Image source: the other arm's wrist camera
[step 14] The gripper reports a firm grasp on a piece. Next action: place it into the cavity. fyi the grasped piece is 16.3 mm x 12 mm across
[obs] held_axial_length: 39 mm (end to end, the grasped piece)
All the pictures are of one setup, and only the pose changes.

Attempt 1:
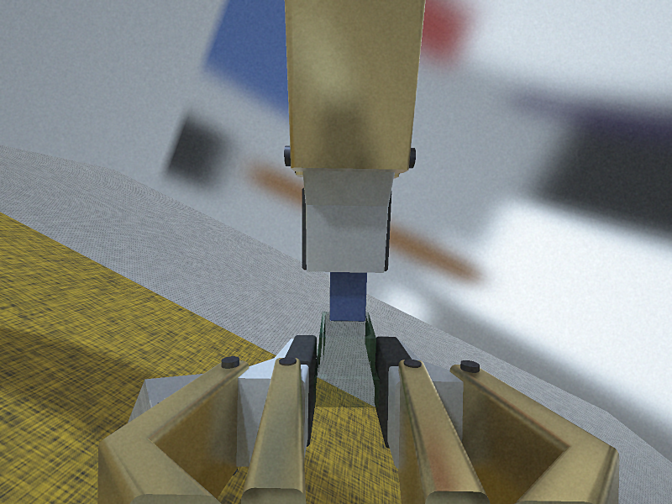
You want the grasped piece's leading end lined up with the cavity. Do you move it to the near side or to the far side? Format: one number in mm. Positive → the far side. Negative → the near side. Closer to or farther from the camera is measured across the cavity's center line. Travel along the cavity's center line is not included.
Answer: 0.0
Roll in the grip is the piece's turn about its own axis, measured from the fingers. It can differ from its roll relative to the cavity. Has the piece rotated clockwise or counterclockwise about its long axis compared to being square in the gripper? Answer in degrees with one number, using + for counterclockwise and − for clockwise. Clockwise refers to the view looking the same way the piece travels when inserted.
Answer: 0

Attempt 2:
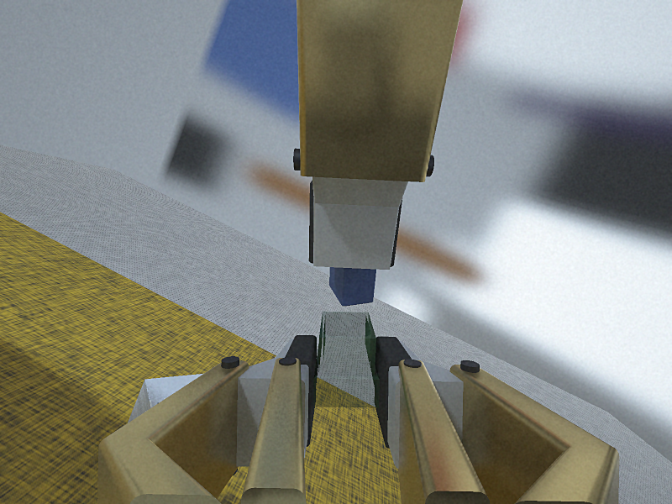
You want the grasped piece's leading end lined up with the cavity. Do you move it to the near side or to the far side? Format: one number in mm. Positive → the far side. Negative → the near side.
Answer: -5.8
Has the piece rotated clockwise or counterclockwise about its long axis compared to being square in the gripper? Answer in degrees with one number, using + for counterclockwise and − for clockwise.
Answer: 18

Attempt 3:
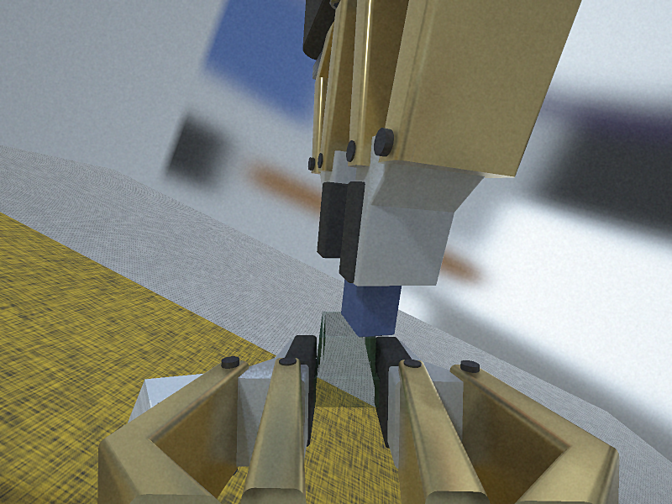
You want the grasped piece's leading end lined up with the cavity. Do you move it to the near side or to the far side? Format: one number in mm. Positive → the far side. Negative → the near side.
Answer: 11.2
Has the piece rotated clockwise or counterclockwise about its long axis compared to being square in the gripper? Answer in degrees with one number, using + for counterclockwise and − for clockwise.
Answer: 0

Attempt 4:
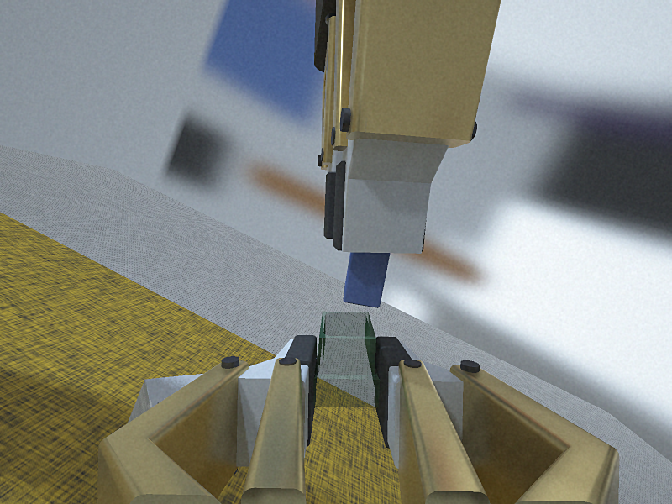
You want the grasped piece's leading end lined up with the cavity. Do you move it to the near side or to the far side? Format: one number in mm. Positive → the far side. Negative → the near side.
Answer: 1.9
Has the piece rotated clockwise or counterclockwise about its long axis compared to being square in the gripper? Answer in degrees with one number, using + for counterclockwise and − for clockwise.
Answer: -12

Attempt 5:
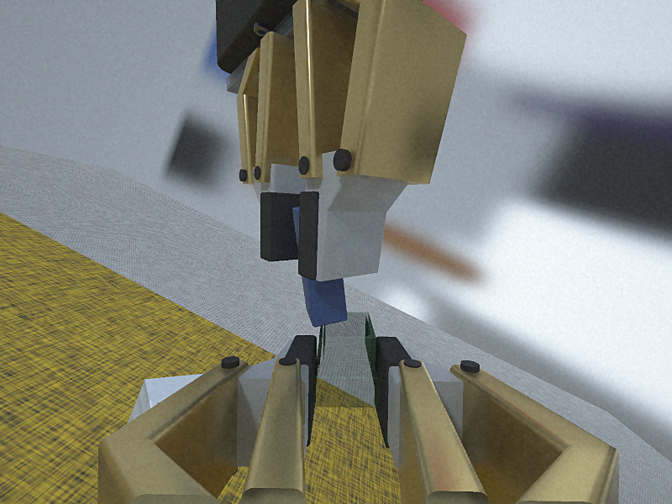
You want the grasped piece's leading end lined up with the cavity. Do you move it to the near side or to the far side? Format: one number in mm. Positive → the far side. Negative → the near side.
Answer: 0.3
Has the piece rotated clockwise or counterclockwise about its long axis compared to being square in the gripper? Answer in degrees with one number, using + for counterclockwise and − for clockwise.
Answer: -23

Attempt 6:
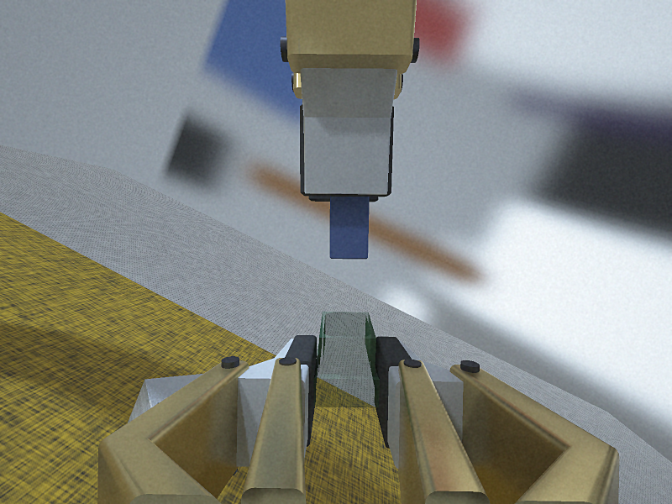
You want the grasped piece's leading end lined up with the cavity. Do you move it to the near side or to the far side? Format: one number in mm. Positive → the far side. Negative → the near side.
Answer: 2.3
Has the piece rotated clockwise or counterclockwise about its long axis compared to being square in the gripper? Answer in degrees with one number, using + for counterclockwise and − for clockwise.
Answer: 0

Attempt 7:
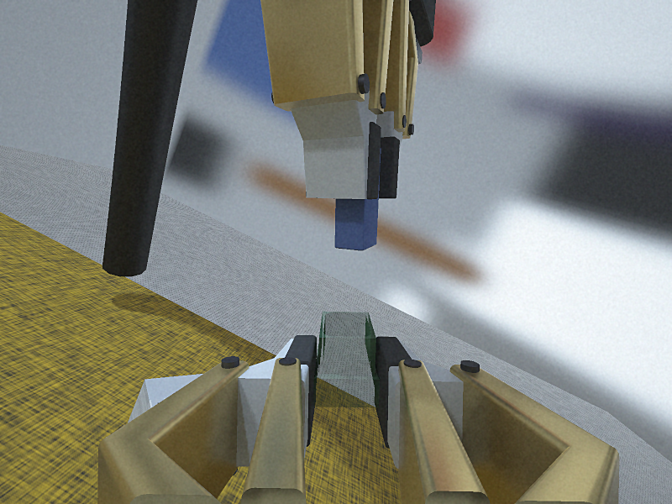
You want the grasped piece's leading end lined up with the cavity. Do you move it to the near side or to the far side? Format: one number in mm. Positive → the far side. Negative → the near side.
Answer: -16.9
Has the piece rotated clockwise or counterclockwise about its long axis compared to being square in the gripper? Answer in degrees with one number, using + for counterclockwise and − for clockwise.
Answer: 0

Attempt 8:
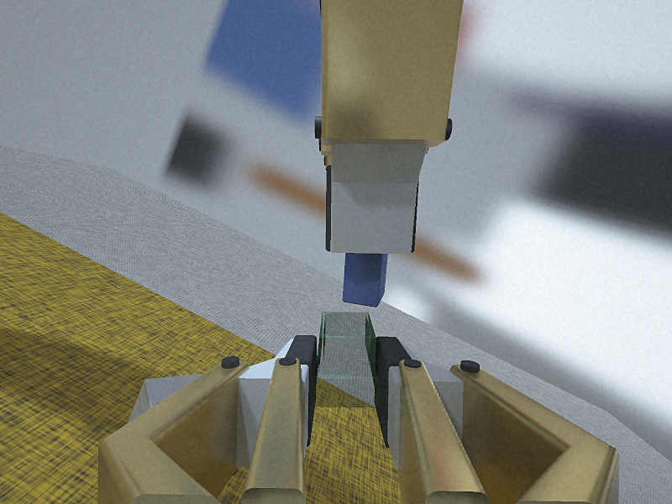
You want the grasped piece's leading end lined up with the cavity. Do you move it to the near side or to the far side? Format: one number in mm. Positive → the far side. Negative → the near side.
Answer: 0.3
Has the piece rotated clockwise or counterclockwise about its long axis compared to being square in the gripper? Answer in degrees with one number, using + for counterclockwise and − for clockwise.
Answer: -17
